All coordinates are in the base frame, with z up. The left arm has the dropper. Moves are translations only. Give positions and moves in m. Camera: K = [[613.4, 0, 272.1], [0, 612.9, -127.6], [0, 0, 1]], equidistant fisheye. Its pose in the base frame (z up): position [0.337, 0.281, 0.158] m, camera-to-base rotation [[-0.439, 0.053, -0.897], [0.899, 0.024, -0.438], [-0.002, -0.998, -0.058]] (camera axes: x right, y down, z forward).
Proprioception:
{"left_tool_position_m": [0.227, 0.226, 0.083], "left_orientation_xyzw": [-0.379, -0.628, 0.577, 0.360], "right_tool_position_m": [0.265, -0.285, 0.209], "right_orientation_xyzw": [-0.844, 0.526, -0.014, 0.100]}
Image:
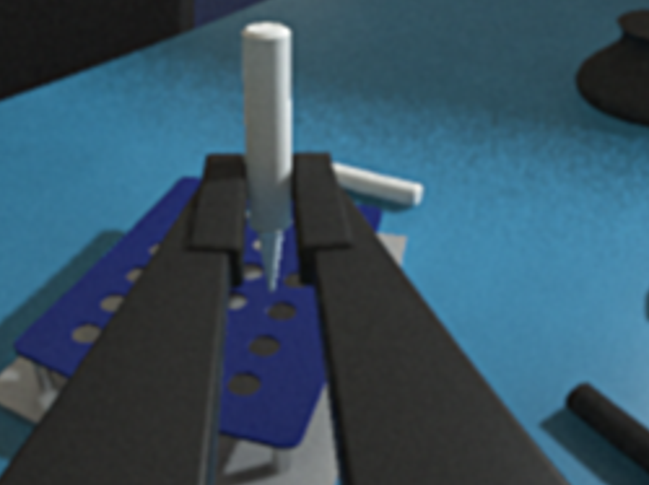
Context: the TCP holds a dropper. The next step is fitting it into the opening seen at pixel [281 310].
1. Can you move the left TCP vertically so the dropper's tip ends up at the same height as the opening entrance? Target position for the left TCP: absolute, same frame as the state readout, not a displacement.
[0.227, 0.226, 0.054]
